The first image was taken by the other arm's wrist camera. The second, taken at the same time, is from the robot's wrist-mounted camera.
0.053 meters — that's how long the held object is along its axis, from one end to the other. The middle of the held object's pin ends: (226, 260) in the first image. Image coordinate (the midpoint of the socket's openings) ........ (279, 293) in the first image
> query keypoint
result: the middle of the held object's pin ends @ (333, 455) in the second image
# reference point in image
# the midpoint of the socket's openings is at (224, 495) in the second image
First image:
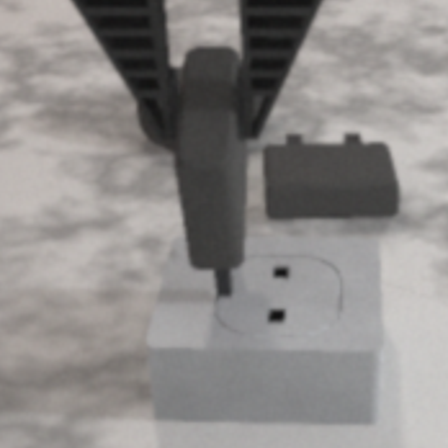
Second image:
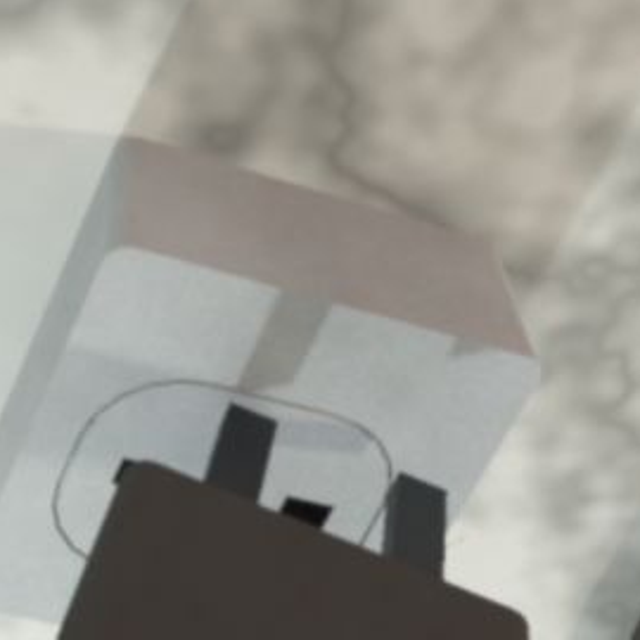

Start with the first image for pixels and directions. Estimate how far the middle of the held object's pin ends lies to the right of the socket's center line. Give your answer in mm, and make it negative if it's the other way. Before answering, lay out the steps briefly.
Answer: Tip at (226, 260), socket at (279, 293)
Gap along the axis ≈ 4.9 mm
Pushed straight in, it lands at (227, 276)
Its miss has a component of 51.1 px to the left
Scale that way ≈ 3.69 px/mm
Offset = 51.1 / 3.69 = 13.8 mm
Final answer: -13.8
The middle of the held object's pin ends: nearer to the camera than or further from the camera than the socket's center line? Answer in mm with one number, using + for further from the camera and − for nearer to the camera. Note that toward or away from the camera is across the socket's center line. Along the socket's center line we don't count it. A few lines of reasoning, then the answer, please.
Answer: The first image: tip at (226, 260), socket at (279, 293)
The second image: tip at (333, 455), socket at (224, 495)
Let g be the gap along the axis, d the offset away from the first image's camera, and s the offset to the right in the first image
s ≈ -13.8 mm
In the first image it looks 9.0 mm out along the axis: 0.85 g + 0.53 d + 0.01 s = 9.0
In the second image it looks 13.3 mm across the axis (right is positive): 0.95 d - 0.31 s = 13.3
Solving: g = 4.8 mm, d = 9.5 mm
Final answer: 9.5
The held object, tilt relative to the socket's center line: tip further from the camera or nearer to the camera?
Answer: Further
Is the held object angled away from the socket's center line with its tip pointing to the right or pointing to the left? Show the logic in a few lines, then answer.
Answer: Tip at (226, 260)
50 mm back along its center line: (208, 110)
If it were straight, that would be at (218, 84)
The difference has a component of 9.4 px to the left
At about 4.17 px/mm, that's 9.4 / 4.17 = 2.3 mm
Its back end leans asin(2.3 / 50) = 3° that way, so its tip points to the right
Final answer: Right
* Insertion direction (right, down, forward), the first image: [-0.01, 0.81, 0.59]
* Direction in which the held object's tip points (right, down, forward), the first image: [0.01, 0.63, 0.77]
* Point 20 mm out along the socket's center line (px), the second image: (230, 638)
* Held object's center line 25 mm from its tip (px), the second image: (305, 621)
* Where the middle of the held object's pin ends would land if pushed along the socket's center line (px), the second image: (328, 425)
